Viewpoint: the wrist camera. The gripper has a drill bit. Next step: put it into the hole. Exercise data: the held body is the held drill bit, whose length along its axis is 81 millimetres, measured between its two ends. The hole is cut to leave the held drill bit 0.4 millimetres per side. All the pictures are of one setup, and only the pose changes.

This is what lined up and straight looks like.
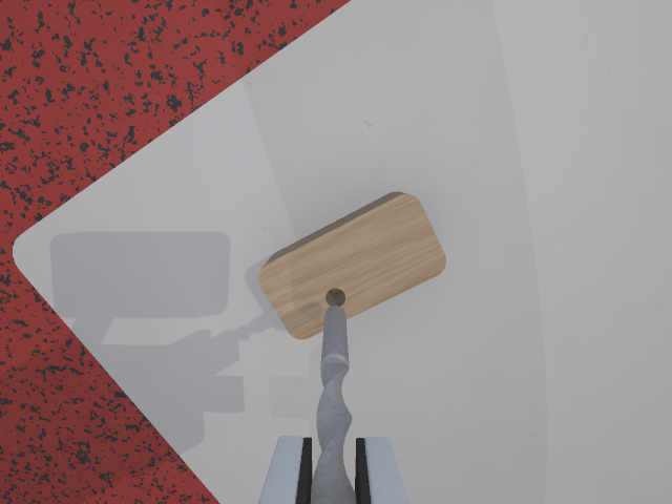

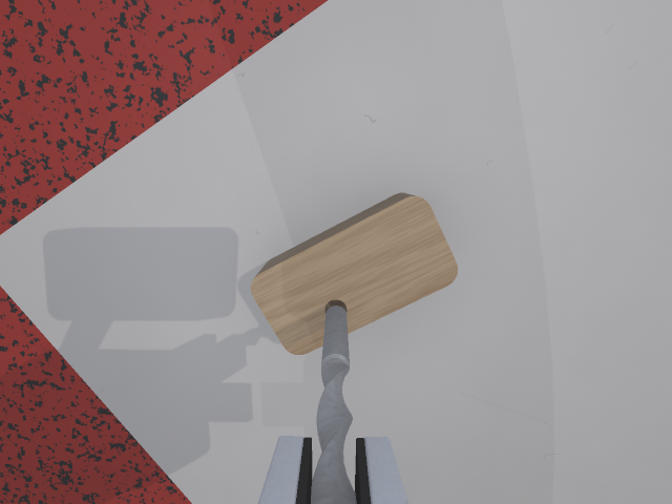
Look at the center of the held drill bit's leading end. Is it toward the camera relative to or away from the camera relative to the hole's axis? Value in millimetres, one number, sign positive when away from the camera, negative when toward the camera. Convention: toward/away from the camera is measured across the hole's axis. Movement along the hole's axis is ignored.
+0.1
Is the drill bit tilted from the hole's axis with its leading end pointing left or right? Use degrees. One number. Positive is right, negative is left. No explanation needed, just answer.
+0.2
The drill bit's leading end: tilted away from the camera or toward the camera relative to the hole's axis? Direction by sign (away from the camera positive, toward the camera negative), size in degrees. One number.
0.0
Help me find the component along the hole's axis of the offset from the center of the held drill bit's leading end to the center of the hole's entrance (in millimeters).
4.5

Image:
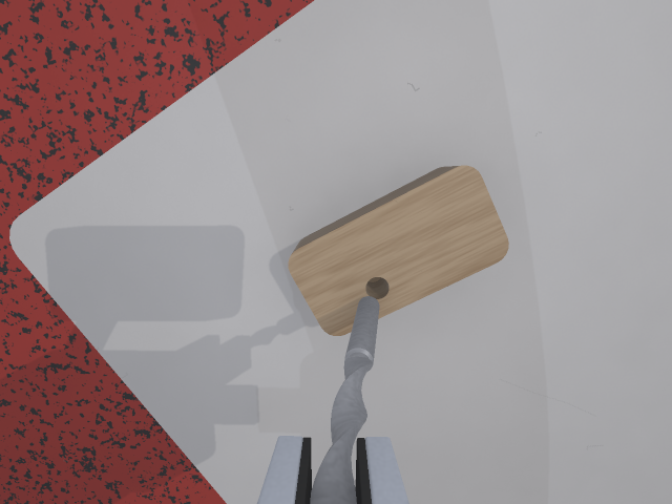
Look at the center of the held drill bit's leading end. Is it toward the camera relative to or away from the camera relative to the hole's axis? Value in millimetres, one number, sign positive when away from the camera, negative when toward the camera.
+5.5
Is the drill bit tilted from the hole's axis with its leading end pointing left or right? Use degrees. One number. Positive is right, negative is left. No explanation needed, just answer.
+9.2
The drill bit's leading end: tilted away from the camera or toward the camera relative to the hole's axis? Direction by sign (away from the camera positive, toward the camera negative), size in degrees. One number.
-0.9
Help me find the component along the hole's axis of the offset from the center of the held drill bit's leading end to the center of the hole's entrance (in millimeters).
0.7

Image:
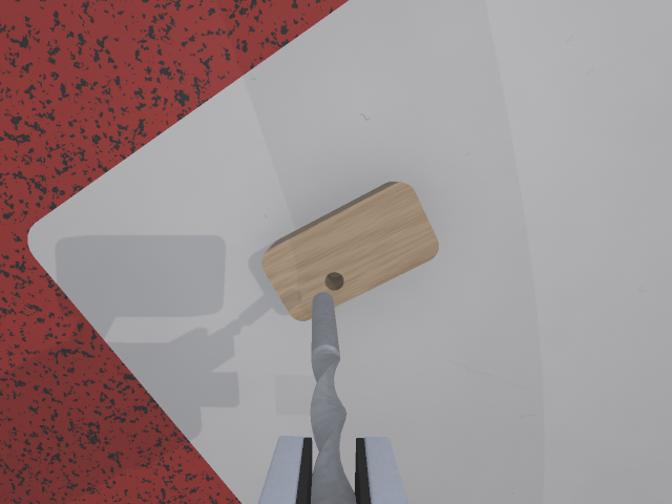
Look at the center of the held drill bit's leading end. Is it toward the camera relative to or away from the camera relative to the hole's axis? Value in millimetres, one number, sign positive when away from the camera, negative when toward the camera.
-1.0
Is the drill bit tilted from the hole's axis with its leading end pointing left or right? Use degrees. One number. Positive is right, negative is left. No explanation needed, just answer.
-3.7
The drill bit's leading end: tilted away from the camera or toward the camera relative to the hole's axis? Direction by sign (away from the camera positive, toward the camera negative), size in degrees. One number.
-4.2
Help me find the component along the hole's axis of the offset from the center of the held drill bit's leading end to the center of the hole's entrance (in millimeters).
28.0

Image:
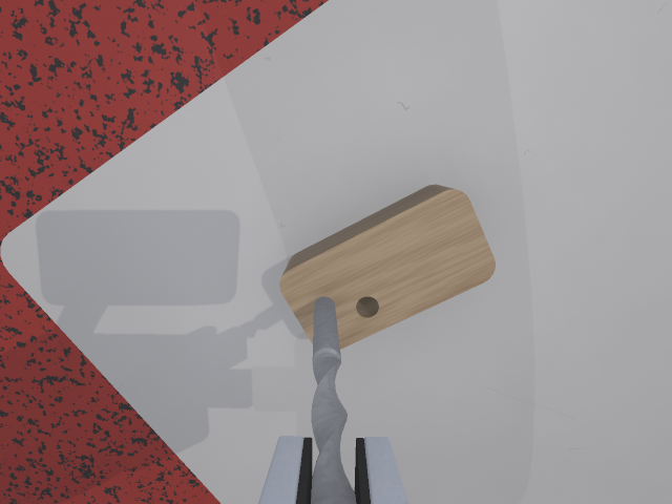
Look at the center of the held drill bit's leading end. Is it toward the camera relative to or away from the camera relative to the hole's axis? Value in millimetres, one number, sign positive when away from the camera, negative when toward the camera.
-1.9
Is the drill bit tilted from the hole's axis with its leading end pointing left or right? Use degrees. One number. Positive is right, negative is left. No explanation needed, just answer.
-3.0
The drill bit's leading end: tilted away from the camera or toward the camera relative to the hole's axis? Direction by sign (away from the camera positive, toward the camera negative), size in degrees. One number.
-0.8
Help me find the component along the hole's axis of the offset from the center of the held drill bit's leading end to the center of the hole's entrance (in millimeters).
0.7

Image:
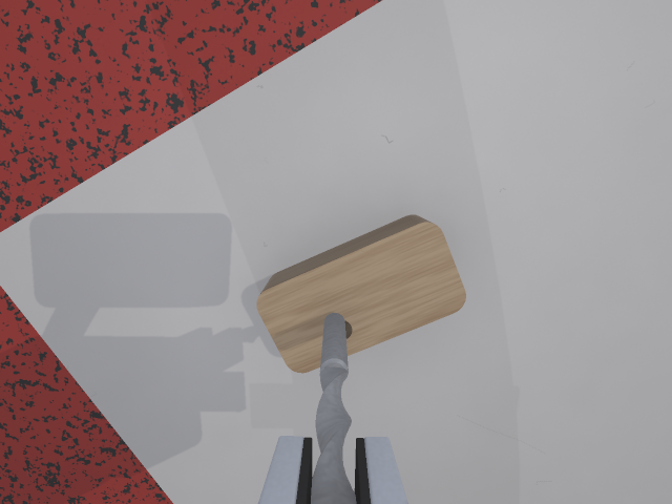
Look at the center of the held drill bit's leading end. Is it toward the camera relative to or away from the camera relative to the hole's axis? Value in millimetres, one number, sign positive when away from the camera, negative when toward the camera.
-4.3
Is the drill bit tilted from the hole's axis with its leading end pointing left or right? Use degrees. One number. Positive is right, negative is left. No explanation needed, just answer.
-0.2
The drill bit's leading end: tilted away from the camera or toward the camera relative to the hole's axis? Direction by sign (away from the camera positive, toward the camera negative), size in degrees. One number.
+2.3
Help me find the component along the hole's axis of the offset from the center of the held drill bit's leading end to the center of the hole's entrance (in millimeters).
1.8

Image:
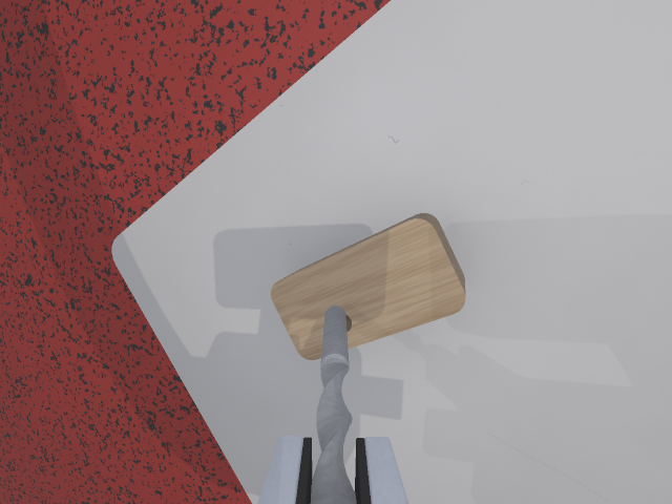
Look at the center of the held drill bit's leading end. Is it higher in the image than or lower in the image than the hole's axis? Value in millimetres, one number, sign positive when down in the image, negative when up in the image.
-7.5
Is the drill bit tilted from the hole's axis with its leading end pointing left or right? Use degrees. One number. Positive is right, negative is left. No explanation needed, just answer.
-19.6
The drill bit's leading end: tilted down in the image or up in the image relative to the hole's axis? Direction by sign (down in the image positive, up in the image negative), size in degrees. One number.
-1.0
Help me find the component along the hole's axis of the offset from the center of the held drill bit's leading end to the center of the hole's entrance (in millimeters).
10.0

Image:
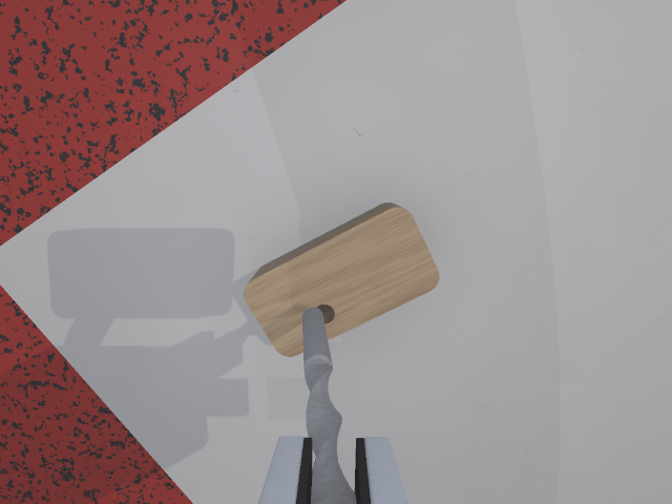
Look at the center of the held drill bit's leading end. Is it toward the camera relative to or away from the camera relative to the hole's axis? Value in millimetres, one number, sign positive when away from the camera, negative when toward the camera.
-3.5
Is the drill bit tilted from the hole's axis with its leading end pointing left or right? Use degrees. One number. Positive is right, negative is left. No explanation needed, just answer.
-6.3
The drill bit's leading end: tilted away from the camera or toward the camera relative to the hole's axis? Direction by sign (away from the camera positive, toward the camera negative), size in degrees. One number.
+1.2
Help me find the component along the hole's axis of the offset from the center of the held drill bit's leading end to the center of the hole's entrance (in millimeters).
11.6
